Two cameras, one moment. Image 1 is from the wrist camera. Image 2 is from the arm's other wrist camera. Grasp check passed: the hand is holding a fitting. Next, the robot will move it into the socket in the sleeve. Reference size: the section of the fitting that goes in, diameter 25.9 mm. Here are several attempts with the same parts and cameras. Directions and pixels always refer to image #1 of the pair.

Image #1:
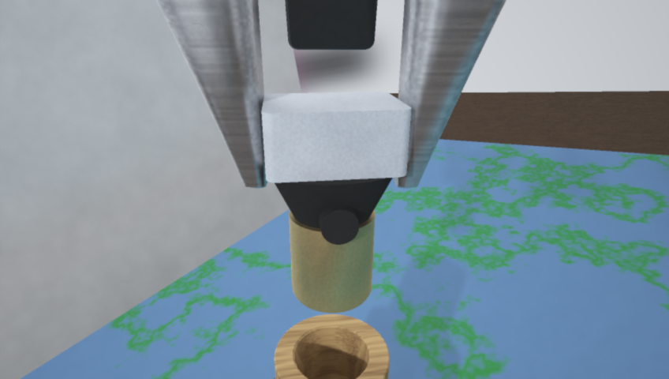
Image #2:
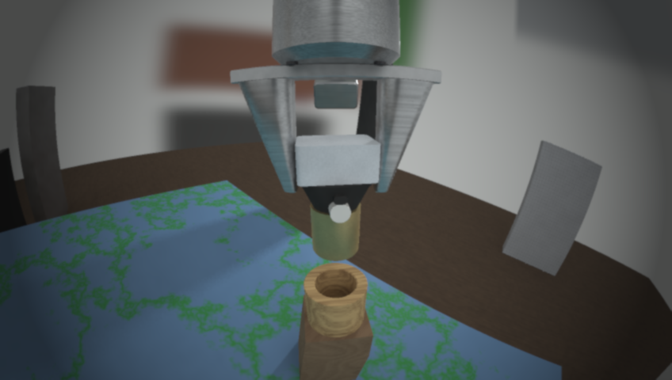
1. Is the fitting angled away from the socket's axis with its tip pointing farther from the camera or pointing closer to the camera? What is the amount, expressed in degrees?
0°
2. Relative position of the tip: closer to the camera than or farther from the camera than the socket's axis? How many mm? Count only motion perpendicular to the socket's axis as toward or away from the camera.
0.0 mm
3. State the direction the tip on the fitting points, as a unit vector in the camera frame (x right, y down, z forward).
[0.00, 0.93, 0.37]

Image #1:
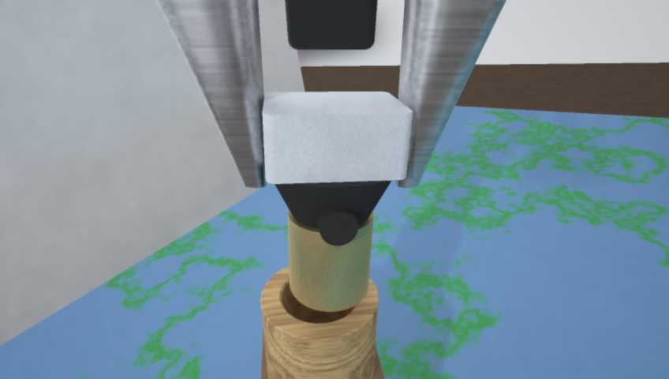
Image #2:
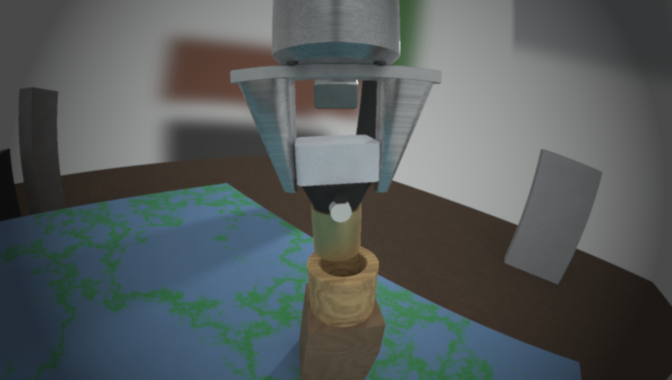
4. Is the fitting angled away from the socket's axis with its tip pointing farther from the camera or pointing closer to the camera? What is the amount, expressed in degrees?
2° closer
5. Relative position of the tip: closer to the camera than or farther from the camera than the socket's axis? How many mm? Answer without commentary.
3.8 mm closer
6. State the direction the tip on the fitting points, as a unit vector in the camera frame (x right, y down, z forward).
[-0.02, 0.92, 0.40]
